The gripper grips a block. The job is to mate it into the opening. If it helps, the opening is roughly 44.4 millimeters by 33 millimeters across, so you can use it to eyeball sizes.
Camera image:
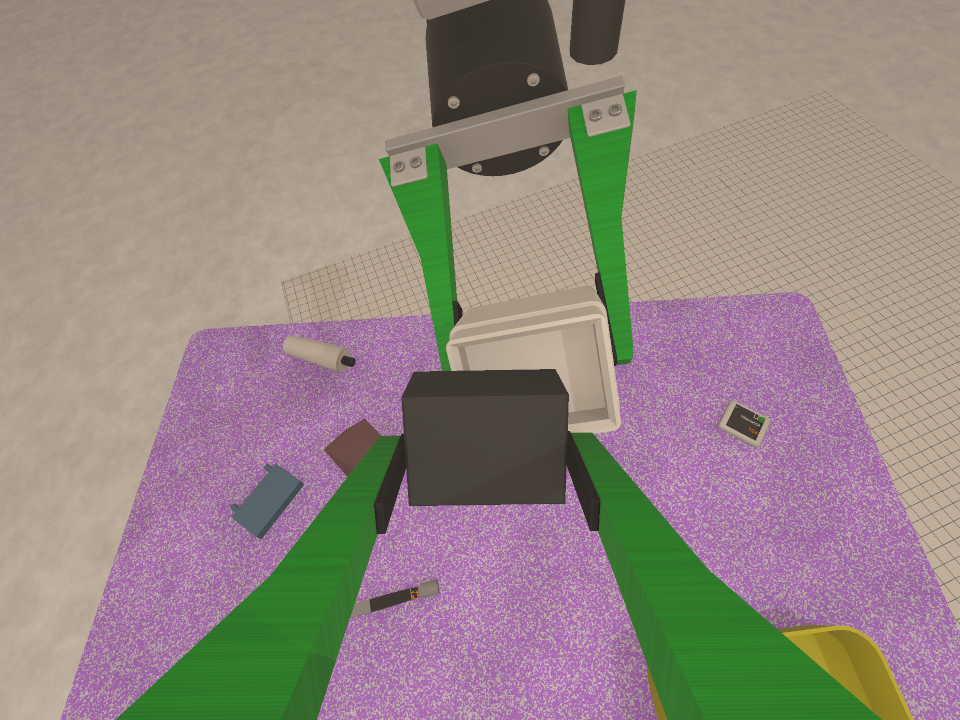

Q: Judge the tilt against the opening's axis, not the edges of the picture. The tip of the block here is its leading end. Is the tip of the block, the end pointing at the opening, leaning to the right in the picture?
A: No
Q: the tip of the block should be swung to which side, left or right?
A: right
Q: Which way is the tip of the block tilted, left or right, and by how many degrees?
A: Left, 7 degrees
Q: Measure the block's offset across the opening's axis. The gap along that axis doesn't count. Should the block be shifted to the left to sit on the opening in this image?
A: No
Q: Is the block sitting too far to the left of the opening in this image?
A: Yes
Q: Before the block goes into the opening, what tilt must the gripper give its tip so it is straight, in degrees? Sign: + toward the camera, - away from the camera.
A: +4°
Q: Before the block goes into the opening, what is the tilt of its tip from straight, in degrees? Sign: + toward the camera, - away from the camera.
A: -4°
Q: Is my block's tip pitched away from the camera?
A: Yes.
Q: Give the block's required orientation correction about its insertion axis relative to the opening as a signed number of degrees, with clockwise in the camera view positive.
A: -11°
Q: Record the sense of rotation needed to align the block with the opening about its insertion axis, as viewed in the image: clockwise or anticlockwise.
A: anticlockwise
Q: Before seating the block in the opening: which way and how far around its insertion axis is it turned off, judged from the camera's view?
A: clockwise 11°
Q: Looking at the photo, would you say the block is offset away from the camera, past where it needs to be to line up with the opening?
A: Yes
